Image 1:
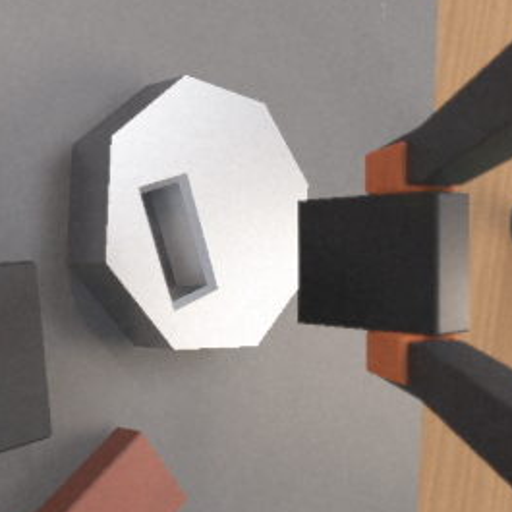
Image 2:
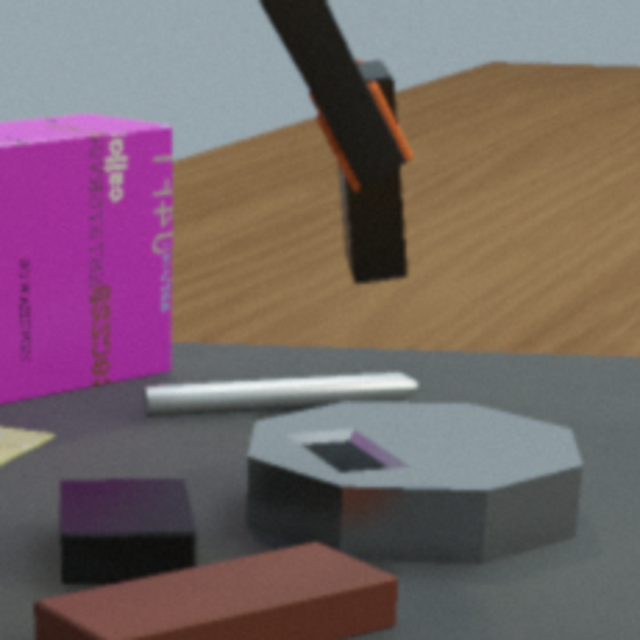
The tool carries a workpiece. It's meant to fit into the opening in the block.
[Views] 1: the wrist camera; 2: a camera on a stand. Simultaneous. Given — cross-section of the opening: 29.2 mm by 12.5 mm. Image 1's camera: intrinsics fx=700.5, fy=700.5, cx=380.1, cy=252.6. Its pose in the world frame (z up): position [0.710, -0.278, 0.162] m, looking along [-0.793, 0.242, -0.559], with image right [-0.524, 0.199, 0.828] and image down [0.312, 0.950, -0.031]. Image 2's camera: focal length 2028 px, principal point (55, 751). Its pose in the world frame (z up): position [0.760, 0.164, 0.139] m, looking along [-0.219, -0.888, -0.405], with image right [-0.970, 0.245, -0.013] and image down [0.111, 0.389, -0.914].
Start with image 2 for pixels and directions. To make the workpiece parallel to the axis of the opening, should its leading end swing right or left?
left
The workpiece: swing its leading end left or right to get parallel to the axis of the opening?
left
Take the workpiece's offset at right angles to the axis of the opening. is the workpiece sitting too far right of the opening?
yes
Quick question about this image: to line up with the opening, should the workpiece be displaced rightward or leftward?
It should be displaced leftward.
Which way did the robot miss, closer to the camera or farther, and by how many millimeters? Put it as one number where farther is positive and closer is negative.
-6.0 mm
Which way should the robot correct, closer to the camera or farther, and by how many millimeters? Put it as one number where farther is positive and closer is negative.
+6.0 mm
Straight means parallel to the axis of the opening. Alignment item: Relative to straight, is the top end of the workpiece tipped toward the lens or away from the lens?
The top end is tipped 2° toward the lens.
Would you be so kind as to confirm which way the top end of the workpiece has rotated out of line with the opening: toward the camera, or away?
Toward
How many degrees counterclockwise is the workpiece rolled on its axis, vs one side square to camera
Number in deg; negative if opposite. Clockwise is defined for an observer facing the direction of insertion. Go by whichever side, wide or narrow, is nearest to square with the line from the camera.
3
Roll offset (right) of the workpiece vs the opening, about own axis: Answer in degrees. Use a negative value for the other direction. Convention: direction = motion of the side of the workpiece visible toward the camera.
-18
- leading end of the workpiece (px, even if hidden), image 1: (313, 261)
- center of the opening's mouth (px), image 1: (180, 241)
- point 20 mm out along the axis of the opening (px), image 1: (234, 237)
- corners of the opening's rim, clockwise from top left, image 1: (145, 192), (183, 181), (211, 285), (177, 302)
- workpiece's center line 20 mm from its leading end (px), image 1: (377, 262)
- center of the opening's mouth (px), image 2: (347, 450)
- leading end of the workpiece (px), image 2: (375, 267)
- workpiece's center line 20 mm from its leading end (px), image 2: (368, 171)
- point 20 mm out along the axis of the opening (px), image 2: (351, 361)
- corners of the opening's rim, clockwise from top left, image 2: (297, 435), (349, 431), (399, 465), (345, 469)
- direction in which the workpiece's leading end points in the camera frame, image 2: [0.14, 0.90, 0.42]
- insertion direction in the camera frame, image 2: [0.01, 0.91, 0.40]
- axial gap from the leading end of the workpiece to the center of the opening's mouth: 41.5 mm
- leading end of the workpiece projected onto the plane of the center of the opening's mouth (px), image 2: (366, 458)
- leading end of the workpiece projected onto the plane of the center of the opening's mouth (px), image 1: (192, 265)
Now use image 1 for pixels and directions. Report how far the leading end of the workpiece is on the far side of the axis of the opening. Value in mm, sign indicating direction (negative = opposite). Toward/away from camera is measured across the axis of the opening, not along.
3.6
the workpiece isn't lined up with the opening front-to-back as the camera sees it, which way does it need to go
forward, toward the camera
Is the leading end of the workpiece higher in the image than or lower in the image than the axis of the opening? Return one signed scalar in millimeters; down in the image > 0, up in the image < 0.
6.4
